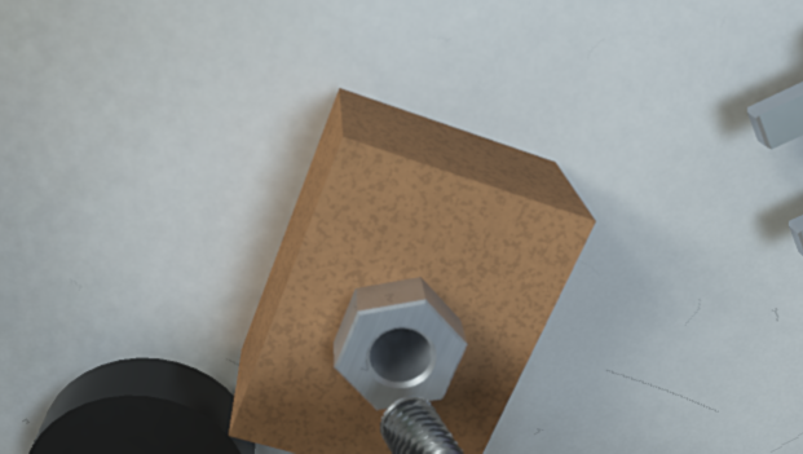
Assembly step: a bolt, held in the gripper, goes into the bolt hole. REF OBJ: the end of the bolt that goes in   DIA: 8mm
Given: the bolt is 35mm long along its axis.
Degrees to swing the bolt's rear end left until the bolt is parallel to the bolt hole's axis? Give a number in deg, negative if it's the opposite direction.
+15
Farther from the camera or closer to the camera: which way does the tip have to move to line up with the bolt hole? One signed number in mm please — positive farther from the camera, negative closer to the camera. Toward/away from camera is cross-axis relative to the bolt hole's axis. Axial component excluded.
-5
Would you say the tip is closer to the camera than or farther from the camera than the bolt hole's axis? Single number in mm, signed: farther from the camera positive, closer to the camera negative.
+5
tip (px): [406, 420]
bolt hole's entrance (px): [401, 357]
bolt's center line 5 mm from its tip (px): [420, 442]
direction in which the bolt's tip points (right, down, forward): [-0.32, -0.32, 0.89]
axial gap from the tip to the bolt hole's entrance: 7 mm
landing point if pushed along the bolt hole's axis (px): [402, 388]
